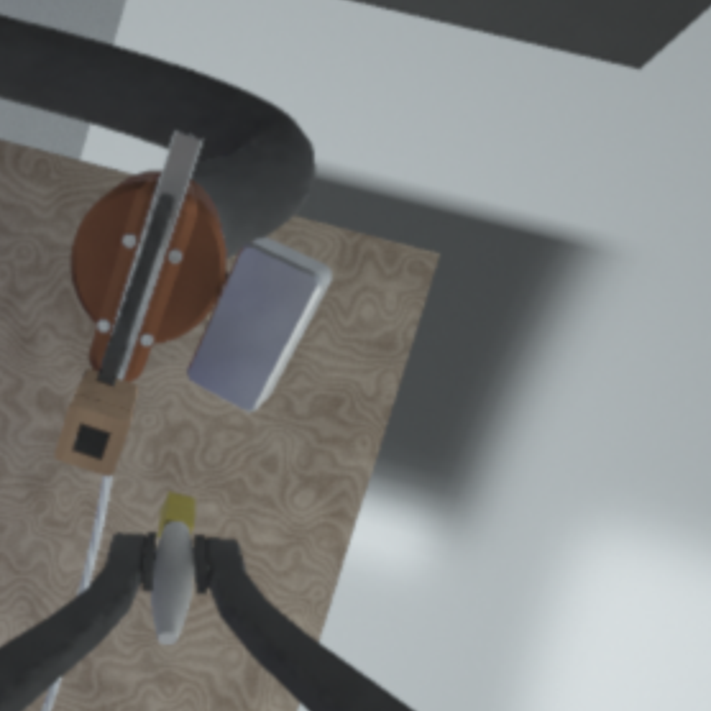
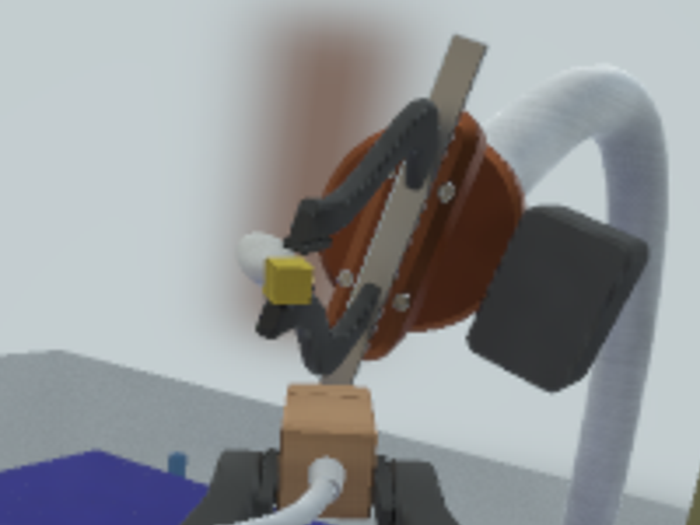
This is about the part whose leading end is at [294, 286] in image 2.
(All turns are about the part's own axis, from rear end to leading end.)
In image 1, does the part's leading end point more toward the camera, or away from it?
away
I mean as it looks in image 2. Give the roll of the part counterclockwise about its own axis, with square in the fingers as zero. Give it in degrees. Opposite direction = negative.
15
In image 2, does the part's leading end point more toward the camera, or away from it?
toward
